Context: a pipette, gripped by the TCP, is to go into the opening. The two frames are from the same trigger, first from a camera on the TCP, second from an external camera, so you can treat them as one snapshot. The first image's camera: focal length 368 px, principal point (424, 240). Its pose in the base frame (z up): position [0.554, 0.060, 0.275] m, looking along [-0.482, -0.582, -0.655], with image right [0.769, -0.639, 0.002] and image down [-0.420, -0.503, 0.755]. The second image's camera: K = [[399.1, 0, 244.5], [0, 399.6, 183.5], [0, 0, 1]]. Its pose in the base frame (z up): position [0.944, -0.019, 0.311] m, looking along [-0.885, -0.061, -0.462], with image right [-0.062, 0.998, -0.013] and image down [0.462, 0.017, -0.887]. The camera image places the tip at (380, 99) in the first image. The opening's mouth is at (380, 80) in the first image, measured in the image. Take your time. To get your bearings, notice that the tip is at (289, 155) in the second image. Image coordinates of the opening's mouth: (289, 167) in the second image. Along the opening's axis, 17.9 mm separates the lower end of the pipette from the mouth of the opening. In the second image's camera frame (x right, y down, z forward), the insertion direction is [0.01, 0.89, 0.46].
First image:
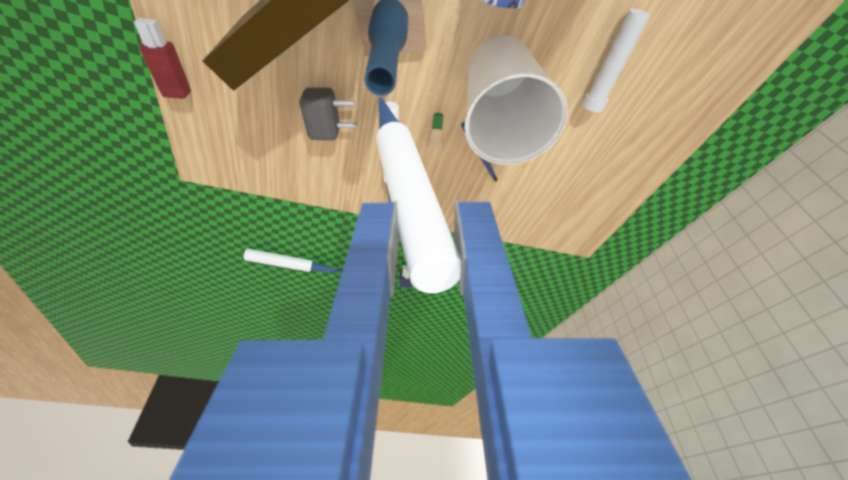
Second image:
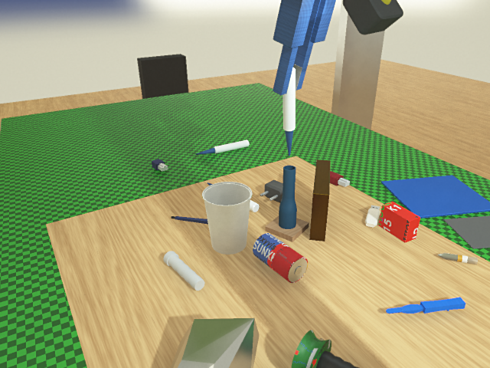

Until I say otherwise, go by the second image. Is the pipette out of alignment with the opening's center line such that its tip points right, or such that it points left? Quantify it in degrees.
2.2° right
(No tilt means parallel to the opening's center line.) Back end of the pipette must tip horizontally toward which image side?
Right
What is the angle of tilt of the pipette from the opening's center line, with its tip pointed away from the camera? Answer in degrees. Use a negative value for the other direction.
13.4
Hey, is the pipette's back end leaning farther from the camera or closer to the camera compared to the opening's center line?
closer
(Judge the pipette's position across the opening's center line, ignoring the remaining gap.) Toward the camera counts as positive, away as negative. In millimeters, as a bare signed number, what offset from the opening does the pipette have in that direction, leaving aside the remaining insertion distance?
1.1
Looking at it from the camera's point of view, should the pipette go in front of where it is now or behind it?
behind
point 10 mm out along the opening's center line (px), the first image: (378, 90)
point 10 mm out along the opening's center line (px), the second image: (289, 160)
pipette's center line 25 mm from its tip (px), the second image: (289, 138)
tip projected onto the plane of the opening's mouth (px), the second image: (288, 168)
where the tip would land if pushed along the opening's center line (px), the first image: (383, 81)
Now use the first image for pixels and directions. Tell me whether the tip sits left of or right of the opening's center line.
right
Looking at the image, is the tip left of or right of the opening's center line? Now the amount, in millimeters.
1.6 mm right
